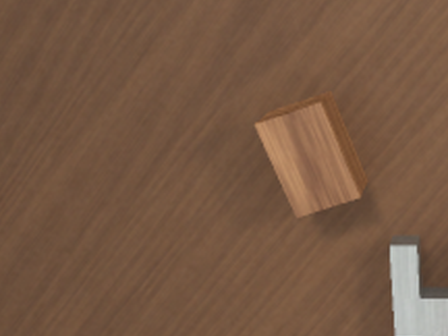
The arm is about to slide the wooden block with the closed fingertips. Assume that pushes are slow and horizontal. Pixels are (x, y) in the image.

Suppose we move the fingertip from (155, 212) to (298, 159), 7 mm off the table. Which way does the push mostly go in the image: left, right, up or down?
right

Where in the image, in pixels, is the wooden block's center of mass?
(313, 154)

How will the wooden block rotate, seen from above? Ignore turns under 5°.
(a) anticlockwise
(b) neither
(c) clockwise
b
